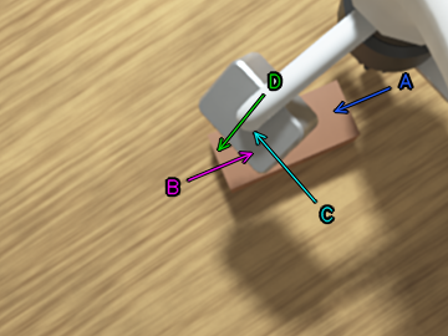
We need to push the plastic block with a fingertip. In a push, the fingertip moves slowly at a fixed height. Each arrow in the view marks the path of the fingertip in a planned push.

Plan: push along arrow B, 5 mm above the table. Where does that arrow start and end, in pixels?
From (188, 180) to (251, 153)

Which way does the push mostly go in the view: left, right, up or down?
right

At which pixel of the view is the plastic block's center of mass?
(283, 138)

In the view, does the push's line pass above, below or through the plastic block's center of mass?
Through it

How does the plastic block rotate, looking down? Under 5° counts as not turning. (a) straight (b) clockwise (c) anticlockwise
a
